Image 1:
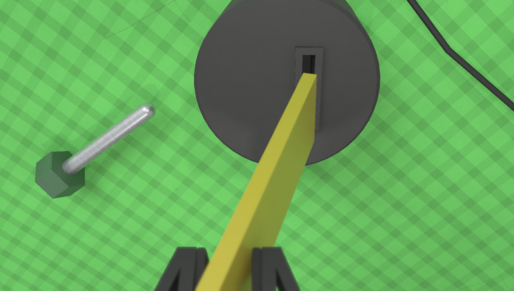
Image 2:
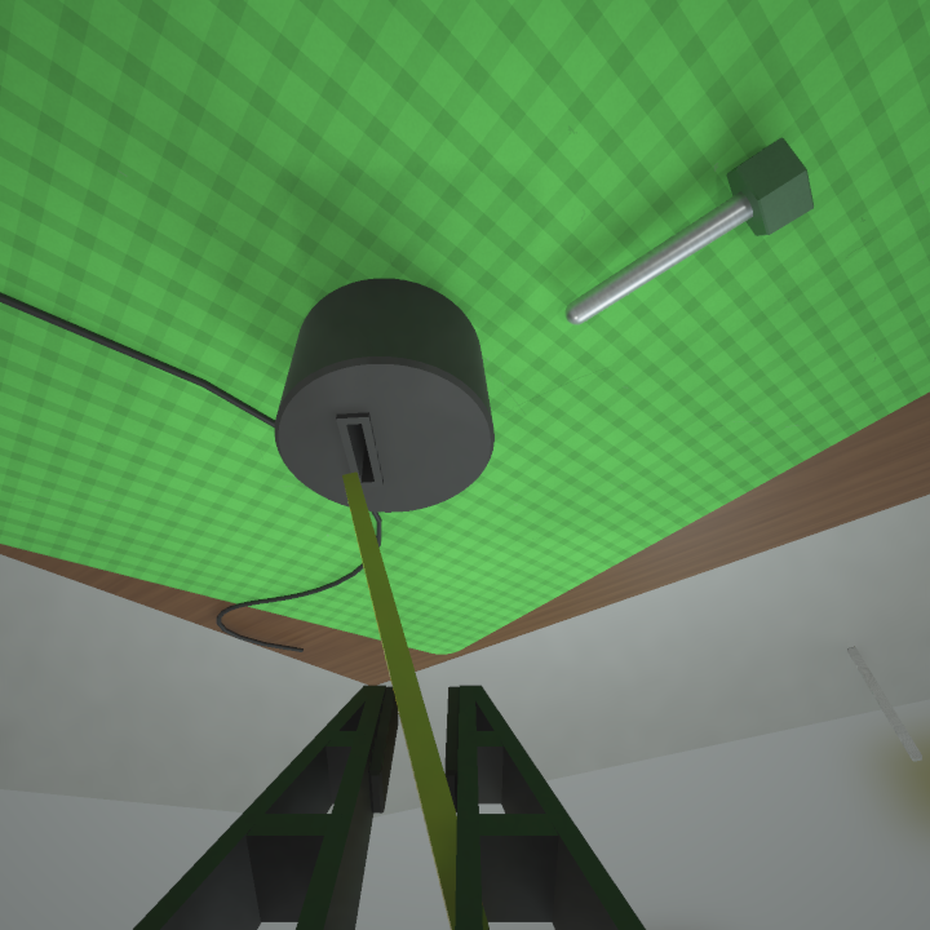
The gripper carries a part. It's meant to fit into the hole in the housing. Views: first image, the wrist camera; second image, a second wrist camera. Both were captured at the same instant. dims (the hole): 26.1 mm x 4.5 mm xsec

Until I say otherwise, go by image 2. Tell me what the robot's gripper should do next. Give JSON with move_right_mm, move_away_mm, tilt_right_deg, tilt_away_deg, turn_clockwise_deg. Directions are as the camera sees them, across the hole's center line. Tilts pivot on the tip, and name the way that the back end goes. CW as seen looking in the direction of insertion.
{"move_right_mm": -0.4, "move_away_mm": -1.3, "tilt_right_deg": -12, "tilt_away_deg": 17, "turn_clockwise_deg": -1}

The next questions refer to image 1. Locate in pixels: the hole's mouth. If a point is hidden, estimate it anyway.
(307, 90)

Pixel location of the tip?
(309, 108)

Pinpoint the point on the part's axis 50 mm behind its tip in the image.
(258, 225)

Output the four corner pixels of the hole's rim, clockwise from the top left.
(302, 54), (315, 54), (312, 123), (300, 123)

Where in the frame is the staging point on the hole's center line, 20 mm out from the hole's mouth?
(309, 111)

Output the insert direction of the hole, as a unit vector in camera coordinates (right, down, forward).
[0.07, -0.45, 0.89]

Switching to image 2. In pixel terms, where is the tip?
(357, 509)

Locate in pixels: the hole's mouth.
(361, 455)

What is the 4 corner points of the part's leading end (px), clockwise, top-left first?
(341, 474), (357, 471), (371, 541), (358, 545)

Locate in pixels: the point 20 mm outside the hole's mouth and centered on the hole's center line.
(356, 505)

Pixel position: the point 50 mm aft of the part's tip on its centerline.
(395, 652)

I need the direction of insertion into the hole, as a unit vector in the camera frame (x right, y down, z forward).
[-0.07, -0.74, 0.67]

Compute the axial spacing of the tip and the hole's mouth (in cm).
2.04 cm

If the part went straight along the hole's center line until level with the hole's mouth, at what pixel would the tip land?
(362, 458)

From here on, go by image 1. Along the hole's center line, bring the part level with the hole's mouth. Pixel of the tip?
(307, 87)
